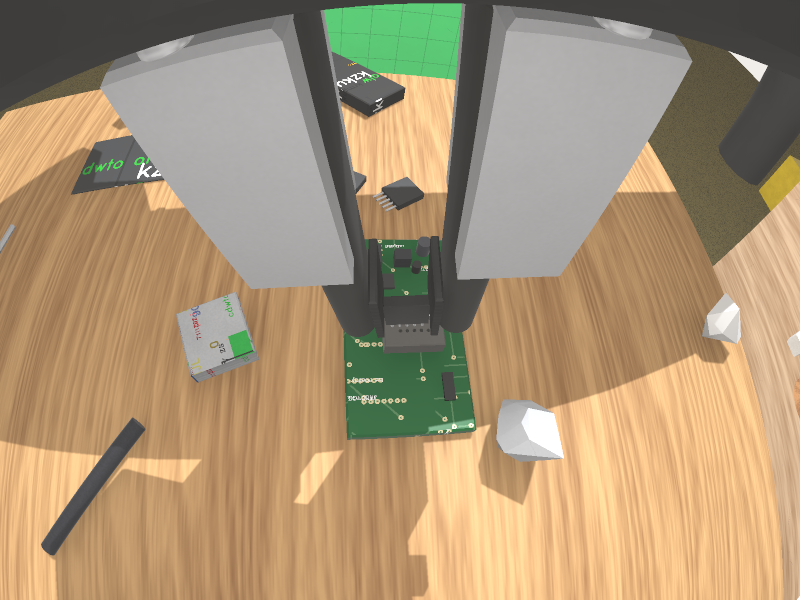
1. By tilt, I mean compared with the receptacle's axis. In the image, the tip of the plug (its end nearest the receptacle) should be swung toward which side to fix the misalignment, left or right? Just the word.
left
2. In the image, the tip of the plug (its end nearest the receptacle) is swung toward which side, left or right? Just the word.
right
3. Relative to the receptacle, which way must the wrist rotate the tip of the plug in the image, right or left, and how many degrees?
Left, 6 degrees
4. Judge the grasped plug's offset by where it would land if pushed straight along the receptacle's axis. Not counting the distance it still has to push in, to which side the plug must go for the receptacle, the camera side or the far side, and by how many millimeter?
To the far side, 2 mm.
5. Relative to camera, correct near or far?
Far
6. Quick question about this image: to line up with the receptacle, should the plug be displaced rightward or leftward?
It should be displaced rightward.
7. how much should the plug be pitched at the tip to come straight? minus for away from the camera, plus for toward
+9°
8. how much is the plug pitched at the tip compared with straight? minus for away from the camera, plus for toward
-9°
